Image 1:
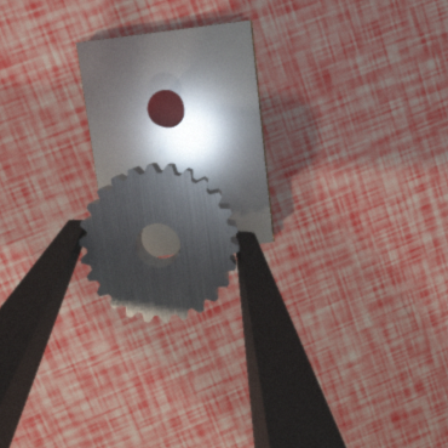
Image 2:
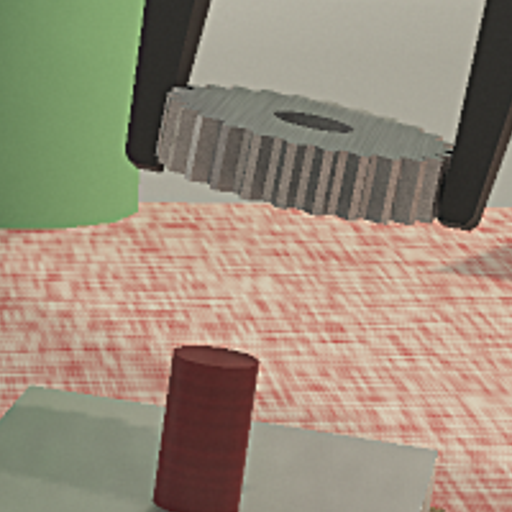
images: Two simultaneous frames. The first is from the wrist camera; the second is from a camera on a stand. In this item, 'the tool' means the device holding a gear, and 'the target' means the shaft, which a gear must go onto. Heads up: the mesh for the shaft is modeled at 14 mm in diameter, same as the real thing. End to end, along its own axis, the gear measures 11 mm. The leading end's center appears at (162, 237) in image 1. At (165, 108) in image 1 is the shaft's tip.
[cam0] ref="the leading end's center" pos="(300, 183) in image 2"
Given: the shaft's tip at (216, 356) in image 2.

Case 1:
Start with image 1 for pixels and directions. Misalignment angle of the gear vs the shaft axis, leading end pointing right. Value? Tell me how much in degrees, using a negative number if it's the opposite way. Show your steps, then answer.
Leading end at (162, 237)
10 mm back along its center line: (158, 244)
If it were straight, that would be at (160, 245)
The difference has a component of 2.1 px left
At about 3.16 px/mm, that's 2.1 / 3.16 = 0.7 mm
Its rear end leans asin(0.7 / 10) = 4° that way, so its leading end points right
Final answer: +4
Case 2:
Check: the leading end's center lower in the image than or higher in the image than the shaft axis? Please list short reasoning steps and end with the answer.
Leading end at (162, 237), shaft at (165, 108)
Gap along the axis ≈ 22.2 mm
Pushed straight on, it lands at (165, 224)
Its miss has a component of 115.9 px down in the image
Scale that way ≈ 2.62 px/mm
Offset = 115.9 / 2.62 = 44.2 mm
Final answer: Lower
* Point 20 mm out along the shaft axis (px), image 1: (162, 105)
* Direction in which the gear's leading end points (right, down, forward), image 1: [0.07, -0.12, 0.99]
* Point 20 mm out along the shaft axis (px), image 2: (233, 233)
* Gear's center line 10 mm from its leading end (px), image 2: (312, 127)
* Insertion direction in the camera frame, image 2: [-0.14, 0.99, 0.09]
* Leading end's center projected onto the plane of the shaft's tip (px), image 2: (283, 310)
